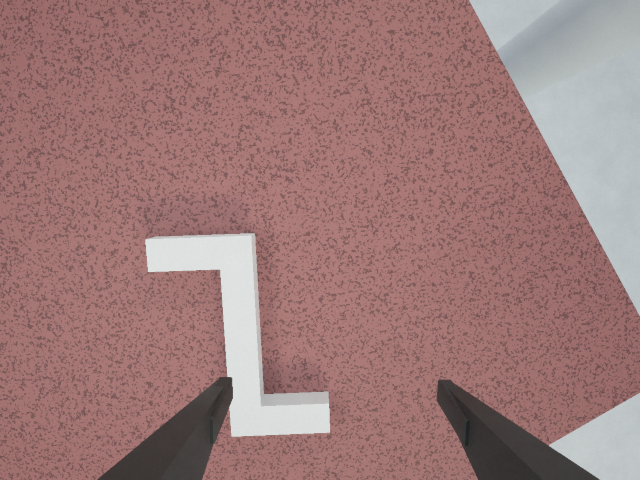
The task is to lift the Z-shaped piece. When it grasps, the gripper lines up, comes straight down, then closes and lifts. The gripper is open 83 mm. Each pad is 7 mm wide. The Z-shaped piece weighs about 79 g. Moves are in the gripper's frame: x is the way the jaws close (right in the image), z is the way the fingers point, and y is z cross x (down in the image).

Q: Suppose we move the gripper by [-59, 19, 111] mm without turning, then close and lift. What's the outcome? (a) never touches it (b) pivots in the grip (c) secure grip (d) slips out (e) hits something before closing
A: c

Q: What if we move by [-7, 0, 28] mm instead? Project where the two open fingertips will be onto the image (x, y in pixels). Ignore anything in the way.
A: [231, 358] and [403, 360]

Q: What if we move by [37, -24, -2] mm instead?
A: [326, 333] and [535, 336]
